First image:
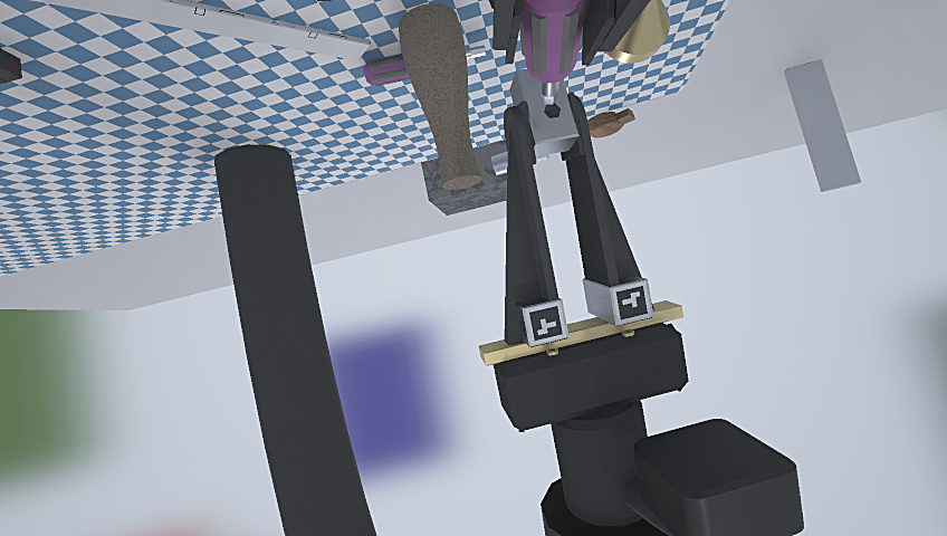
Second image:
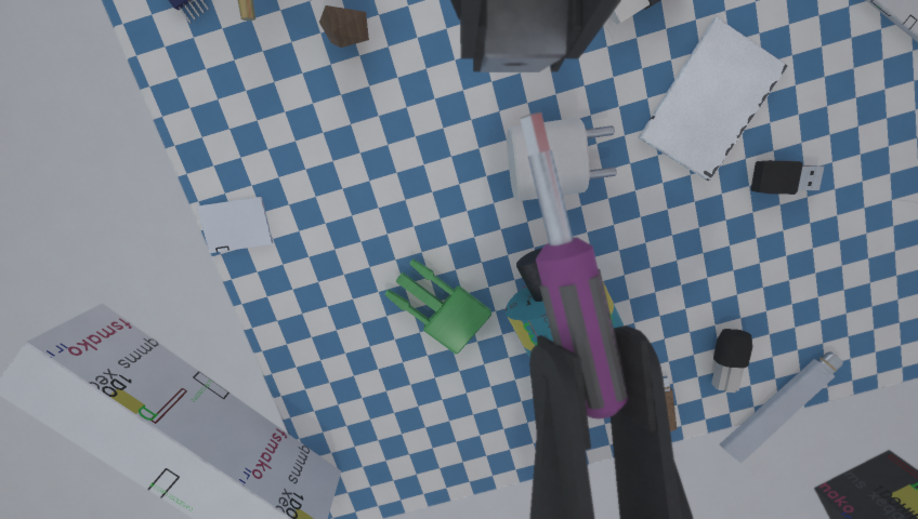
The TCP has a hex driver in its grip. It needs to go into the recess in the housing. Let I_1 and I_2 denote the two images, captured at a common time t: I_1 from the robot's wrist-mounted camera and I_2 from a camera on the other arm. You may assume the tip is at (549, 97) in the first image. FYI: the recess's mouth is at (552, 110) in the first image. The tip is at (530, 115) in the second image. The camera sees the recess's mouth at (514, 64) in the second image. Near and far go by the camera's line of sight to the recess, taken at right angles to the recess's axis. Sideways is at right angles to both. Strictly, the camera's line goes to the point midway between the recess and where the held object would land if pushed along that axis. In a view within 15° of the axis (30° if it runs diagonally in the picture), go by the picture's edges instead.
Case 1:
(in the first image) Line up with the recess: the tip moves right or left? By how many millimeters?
right, 3.5 mm

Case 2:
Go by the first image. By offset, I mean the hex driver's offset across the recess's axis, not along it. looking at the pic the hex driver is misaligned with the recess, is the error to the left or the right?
to the left

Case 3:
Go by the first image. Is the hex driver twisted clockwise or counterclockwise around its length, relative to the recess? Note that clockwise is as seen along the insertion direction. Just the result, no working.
clockwise

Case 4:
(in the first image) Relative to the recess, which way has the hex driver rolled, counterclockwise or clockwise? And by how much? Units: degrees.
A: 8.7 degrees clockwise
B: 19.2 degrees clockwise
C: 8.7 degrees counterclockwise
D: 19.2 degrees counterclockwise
B

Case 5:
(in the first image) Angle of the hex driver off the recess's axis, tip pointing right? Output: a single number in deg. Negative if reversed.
7.3

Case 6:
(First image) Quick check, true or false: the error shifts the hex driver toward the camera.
True

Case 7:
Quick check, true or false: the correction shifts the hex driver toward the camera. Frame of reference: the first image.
False

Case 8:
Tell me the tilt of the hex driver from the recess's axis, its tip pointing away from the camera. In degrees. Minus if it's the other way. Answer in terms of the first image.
14.8

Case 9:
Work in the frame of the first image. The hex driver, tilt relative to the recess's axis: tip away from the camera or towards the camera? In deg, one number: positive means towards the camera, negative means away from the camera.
-14.8
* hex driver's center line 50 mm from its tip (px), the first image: (551, 38)
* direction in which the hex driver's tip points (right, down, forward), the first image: [0.14, -0.01, 0.99]
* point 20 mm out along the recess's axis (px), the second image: (512, 146)
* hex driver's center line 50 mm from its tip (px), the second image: (574, 298)
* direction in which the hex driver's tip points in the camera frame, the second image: [-0.26, -0.95, -0.14]
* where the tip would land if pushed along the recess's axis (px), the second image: (532, 64)
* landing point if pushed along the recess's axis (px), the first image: (541, 112)
